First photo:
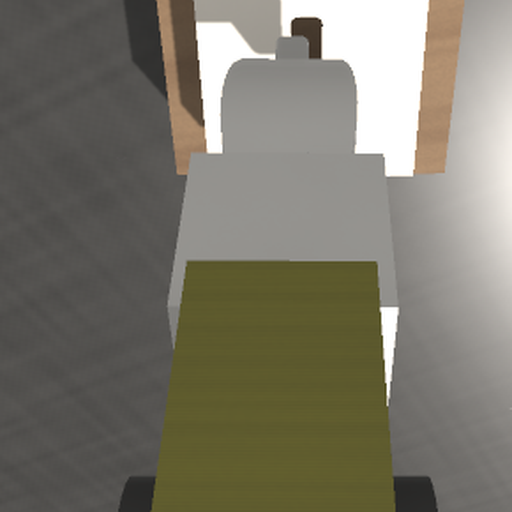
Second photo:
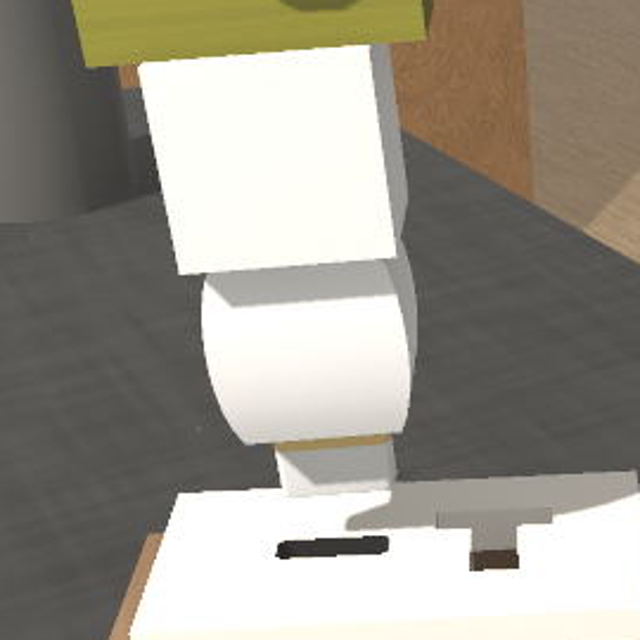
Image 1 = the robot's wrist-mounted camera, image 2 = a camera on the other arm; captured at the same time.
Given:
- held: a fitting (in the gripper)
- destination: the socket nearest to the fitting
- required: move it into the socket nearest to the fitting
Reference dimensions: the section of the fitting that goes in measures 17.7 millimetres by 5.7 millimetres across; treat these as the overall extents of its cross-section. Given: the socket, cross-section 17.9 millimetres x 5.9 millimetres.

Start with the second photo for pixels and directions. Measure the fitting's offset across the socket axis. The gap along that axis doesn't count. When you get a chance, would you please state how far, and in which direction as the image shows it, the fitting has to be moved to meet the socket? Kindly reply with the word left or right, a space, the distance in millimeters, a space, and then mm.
left 2.4 mm
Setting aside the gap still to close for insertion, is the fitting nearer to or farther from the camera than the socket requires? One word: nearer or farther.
farther
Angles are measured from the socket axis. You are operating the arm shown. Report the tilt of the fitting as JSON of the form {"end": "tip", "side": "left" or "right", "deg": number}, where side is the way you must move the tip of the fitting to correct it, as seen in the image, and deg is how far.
{"end": "tip", "side": "left", "deg": 2}
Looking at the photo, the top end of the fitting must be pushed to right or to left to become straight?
right
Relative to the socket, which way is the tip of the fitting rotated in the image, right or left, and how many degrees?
Right, 2 degrees
